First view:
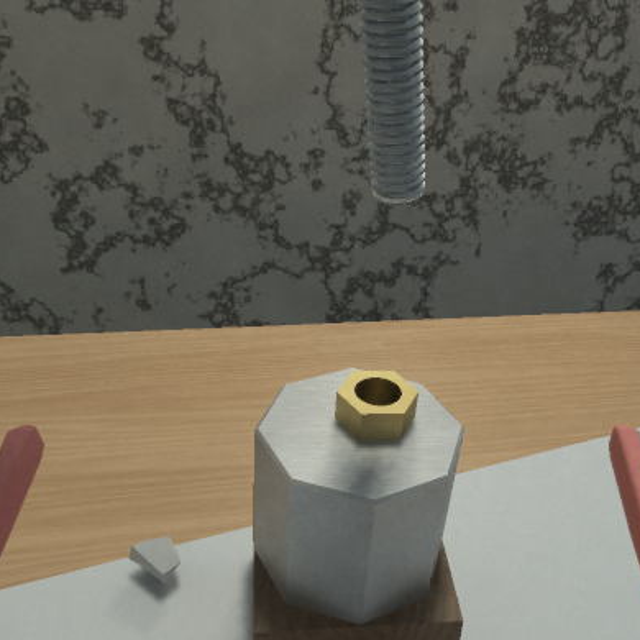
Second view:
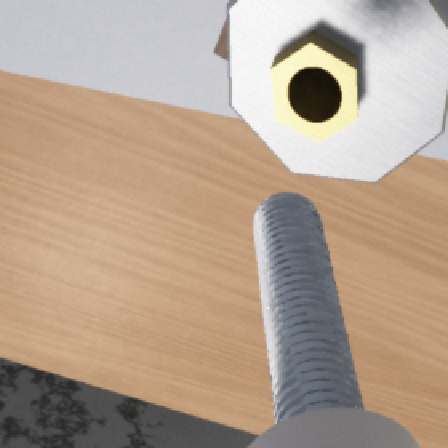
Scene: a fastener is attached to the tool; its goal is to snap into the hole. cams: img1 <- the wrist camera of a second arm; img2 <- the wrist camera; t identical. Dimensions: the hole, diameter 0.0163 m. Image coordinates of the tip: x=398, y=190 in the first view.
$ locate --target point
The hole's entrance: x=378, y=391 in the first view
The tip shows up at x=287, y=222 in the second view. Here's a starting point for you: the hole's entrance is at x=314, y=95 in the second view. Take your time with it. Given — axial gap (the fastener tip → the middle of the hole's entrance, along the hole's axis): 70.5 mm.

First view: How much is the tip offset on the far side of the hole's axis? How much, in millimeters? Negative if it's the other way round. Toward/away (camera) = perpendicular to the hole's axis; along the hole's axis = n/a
2.3

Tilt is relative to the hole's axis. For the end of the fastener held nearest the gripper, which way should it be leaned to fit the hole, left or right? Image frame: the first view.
right

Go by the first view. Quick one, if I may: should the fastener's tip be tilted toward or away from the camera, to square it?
Toward

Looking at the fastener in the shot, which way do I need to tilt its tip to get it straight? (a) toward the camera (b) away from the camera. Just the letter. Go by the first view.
a
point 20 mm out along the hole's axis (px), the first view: x=383, y=342
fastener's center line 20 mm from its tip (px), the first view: x=395, y=122
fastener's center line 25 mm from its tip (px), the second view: x=297, y=280
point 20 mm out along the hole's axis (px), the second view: x=309, y=123
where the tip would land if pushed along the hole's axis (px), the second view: x=311, y=102
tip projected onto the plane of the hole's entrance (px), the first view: x=376, y=387
